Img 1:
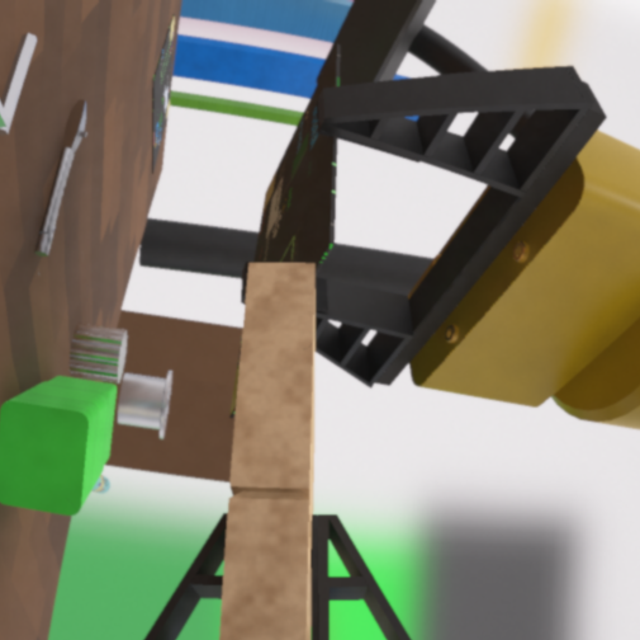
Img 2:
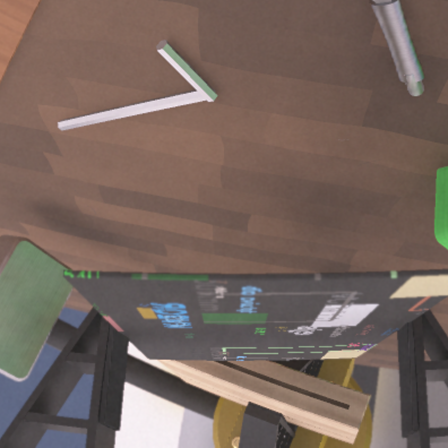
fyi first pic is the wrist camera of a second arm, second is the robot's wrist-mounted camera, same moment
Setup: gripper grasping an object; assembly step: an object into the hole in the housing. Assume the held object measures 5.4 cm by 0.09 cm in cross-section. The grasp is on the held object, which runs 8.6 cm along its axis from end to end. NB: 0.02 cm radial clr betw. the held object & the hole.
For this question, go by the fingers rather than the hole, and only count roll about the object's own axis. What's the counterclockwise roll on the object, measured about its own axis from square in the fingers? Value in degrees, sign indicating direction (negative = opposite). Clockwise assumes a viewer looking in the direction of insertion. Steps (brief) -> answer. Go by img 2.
Across its tip, its midline runs from (153, 358) to (350, 356)
Square in the fingers, that would run from (154, 353) to (350, 360)
So it's rolled about 2° counterclockwise
Final answer: 2
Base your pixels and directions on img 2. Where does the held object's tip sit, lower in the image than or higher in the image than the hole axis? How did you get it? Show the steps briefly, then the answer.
Tip at (252, 359), hole at (251, 373)
Gap along the axis ≈ 5.1 mm
Pushed straight in, it lands at (255, 362)
Its miss has a component of 10.2 px up in the image
Scale that way ≈ 3.62 px/mm
Offset = 10.2 / 3.62 = 2.8 mm
Final answer: Higher
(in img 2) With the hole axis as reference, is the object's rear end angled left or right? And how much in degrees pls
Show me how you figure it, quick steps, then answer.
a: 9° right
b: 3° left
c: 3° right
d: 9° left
Tip at (252, 359)
50 mm back along its center line: (262, 326)
If it were straight, that would be at (217, 302)
The difference has a component of 44.3 px right
At about 5.45 px/mm, that's 44.3 / 5.45 = 8.1 mm
Its rear end leans asin(8.1 / 50) = 9° that way, so its tip points left
Final answer: a
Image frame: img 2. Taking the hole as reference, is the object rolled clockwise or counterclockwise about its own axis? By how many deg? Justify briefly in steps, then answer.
Across its tip, its midline runs from (153, 358) to (350, 356)
Matched to the hole, that would run from (162, 321) to (345, 393)
So it's rolled about 23° counterclockwise
Final answer: Counterclockwise, 23°
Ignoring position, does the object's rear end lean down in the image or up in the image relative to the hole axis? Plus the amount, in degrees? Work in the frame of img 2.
Down, 5°
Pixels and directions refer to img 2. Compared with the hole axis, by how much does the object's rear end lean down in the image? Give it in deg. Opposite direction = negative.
5
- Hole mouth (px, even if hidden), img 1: (288, 367)
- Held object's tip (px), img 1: (274, 343)
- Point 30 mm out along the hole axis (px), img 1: (294, 245)
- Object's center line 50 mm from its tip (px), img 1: (291, 193)
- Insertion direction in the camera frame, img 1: [-0.02, 0.85, -0.53]
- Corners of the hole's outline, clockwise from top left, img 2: (165, 336), (346, 403), (344, 408), (163, 340)
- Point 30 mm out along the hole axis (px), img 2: (234, 348)
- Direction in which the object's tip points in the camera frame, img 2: [-0.06, 0.46, 0.89]
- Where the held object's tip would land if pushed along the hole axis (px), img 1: (272, 366)
